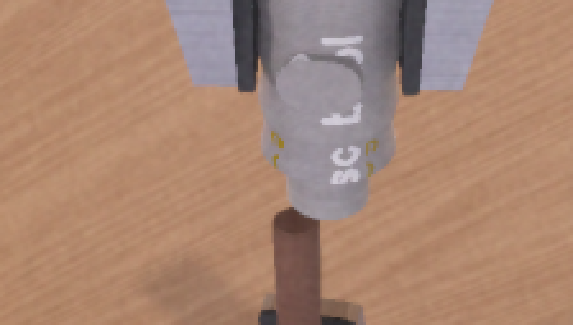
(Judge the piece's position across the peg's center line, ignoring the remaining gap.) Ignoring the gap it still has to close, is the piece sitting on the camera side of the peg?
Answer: Yes
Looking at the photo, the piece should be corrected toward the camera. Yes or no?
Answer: No
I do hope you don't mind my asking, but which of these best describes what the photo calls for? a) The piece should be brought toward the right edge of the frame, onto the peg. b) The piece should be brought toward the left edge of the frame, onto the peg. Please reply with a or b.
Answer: b
